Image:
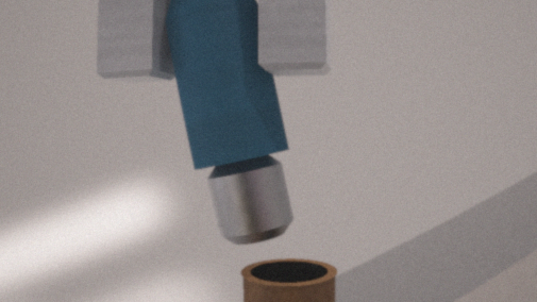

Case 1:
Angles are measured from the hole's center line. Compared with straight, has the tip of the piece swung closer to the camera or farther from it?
closer
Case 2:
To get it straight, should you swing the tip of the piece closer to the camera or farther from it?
farther
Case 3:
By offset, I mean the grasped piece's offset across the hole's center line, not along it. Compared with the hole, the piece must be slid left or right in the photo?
Right
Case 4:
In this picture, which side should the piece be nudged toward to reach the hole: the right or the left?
It should be nudged toward the right.
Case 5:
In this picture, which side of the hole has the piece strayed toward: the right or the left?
It has strayed toward the left.
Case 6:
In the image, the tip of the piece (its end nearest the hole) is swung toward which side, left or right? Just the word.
right
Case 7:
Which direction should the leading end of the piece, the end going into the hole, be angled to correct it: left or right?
left
